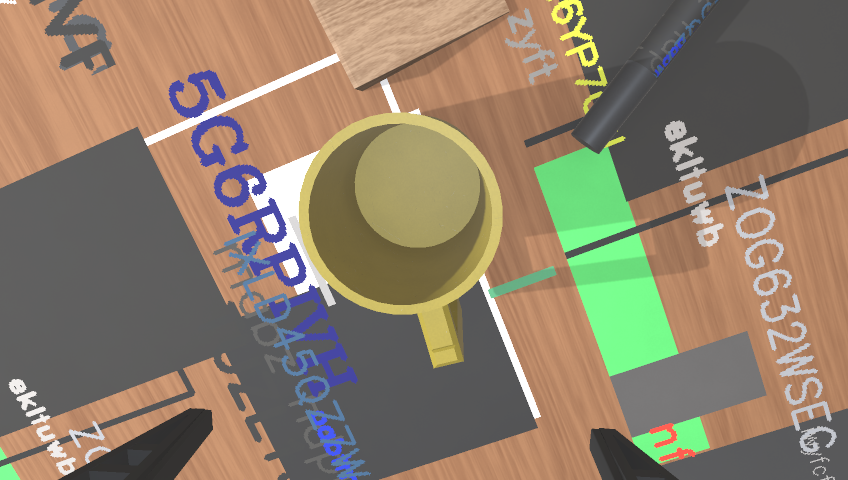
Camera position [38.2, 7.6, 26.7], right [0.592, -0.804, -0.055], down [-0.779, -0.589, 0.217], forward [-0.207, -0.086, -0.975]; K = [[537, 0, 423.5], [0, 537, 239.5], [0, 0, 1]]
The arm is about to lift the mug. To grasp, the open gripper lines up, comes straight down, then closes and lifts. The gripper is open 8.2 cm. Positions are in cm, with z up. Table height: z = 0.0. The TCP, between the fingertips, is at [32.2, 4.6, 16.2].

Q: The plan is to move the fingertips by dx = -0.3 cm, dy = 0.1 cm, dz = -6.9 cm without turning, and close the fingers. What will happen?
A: The fingers miss it, and close on air.

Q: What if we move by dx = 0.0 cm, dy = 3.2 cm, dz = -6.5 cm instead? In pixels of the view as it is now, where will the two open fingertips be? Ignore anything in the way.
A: [216, 259] and [463, 268]
